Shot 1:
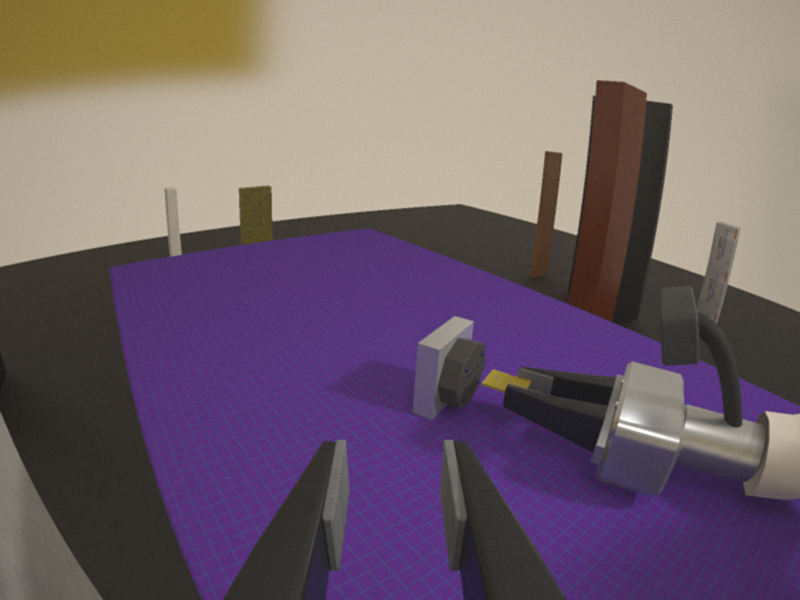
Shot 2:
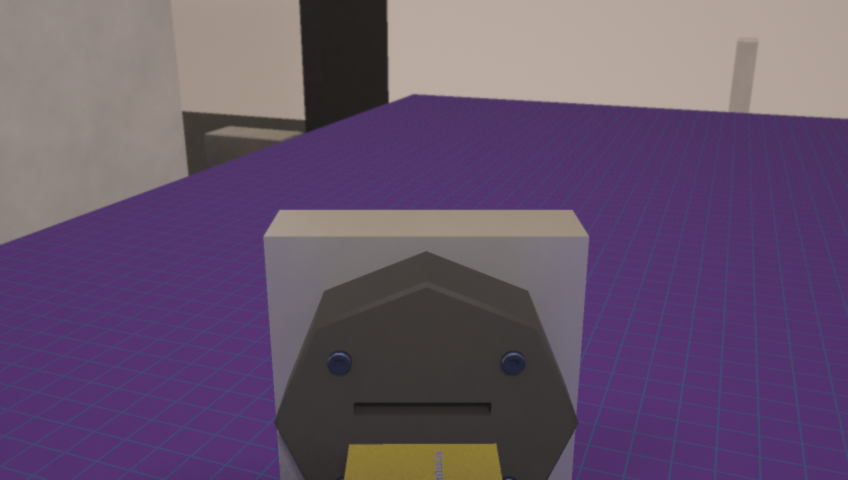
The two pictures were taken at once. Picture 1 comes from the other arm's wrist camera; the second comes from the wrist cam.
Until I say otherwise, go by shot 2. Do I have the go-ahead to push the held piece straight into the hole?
Yes. It's lined up and straight, so slide it straight in.
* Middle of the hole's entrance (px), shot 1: (472, 372)
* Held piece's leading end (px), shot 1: (487, 377)
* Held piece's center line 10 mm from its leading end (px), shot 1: (499, 380)
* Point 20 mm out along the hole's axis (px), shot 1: (496, 379)
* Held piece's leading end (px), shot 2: (422, 448)
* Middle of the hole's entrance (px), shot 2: (422, 408)
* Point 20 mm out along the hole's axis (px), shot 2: (422, 477)
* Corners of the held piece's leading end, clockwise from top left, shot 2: (349, 443), (496, 443), (495, 454), (349, 454)
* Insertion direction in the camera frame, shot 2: [0.00, -0.32, 0.95]
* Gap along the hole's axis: 12.2 mm
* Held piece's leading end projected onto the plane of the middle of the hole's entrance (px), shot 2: (422, 409)
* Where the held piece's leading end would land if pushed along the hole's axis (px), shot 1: (472, 372)
